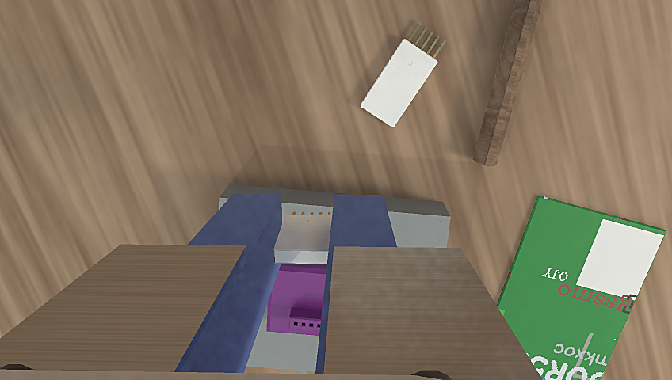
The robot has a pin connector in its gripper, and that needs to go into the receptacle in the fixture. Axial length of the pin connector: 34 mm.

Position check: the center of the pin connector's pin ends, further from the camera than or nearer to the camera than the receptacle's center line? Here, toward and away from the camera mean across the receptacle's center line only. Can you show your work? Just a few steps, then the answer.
Tip at (311, 213), receptacle at (311, 325)
Gap along the axis ≈ 11.0 mm
Pushed straight in, it lands at (314, 202)
Its miss has a component of 121.6 px nearer to the camera
Scale that way ≈ 2.95 px/mm
Offset = 121.6 / 2.95 = 41.2 mm
Answer: Nearer
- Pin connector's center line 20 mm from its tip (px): (307, 236)
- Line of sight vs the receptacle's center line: 28 degrees
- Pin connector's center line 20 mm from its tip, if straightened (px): (307, 236)
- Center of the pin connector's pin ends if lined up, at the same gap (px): (308, 342)
